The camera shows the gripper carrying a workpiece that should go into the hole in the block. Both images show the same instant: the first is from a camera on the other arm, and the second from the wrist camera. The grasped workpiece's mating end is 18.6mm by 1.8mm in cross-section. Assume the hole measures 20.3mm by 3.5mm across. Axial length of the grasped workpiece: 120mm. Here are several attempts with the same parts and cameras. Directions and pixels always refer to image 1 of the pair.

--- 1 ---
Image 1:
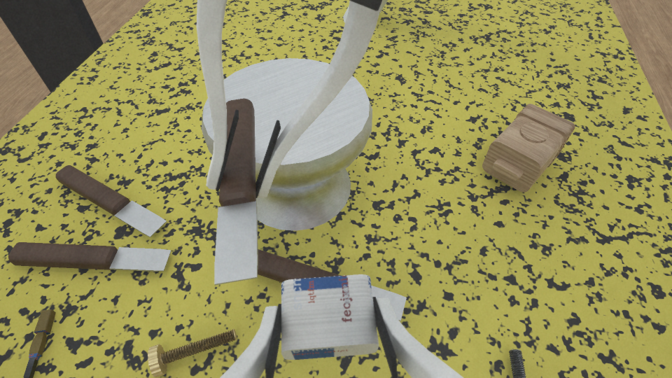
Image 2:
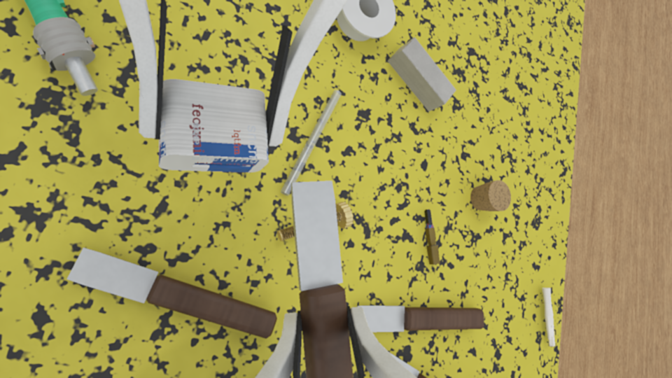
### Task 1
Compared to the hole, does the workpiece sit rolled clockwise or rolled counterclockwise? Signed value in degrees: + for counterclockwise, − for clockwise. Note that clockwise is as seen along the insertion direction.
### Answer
-4
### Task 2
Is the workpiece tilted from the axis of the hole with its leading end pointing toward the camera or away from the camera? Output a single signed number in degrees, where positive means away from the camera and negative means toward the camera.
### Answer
-8
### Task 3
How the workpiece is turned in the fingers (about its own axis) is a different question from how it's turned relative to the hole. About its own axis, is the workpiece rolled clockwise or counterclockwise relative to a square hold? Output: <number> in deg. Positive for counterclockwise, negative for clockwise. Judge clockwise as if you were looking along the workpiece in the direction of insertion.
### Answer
-28
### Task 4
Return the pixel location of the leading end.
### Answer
(236, 281)

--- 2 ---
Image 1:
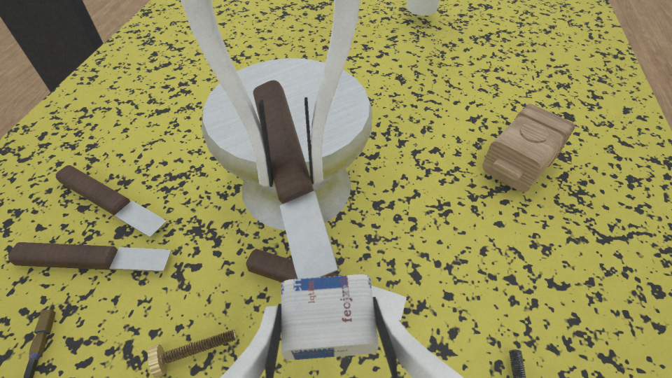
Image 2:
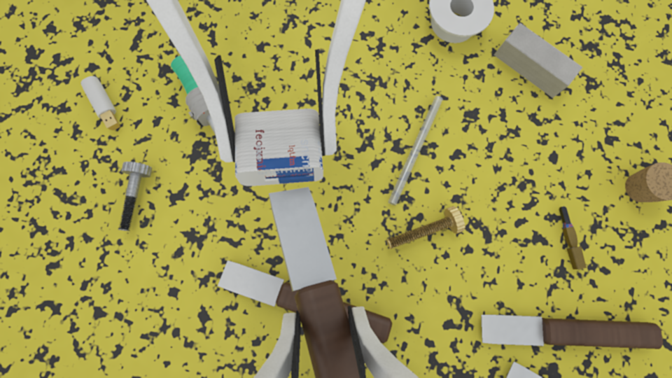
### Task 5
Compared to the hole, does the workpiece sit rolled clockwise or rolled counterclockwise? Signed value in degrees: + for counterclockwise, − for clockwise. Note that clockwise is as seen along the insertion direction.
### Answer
-19
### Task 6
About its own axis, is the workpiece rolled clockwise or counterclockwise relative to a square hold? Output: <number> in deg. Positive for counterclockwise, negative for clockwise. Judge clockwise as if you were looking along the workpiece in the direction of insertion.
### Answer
-19
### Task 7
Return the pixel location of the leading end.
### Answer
(318, 277)
